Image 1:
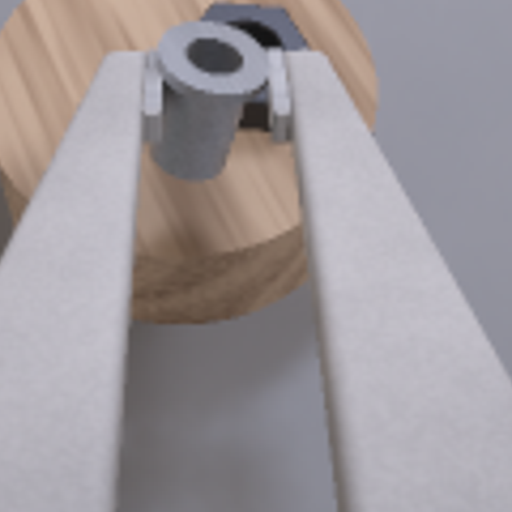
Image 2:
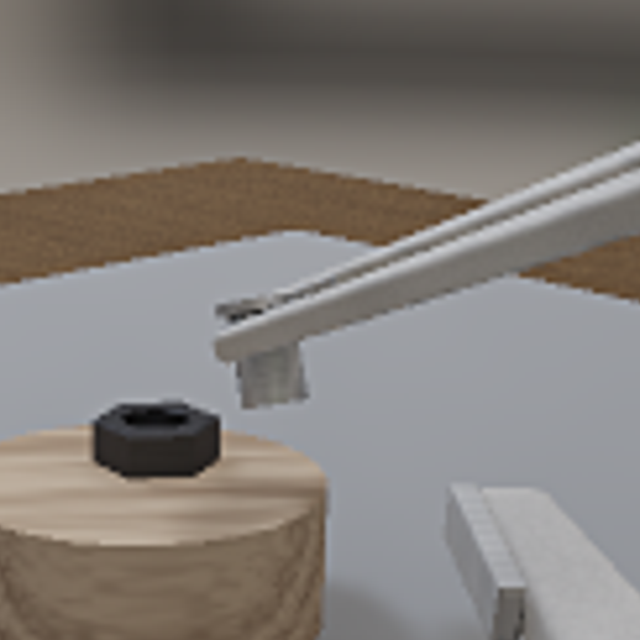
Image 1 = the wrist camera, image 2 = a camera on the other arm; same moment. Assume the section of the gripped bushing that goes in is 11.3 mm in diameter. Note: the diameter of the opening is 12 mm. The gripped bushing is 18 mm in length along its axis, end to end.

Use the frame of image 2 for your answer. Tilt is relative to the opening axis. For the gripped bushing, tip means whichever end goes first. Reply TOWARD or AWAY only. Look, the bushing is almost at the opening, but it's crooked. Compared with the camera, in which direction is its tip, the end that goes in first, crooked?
TOWARD
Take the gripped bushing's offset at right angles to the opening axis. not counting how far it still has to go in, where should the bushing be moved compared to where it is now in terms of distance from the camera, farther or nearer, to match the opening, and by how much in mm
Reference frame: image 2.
farther, 15.5 mm
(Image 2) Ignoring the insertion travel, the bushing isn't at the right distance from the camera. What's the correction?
Move it farther from the camera.
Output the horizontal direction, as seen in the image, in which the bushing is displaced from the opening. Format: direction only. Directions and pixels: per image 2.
right
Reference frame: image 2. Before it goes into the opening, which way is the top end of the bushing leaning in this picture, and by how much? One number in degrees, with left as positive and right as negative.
10.2°
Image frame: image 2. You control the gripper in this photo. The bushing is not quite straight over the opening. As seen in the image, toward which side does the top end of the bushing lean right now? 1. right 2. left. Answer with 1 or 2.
2
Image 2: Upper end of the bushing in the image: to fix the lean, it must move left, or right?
right
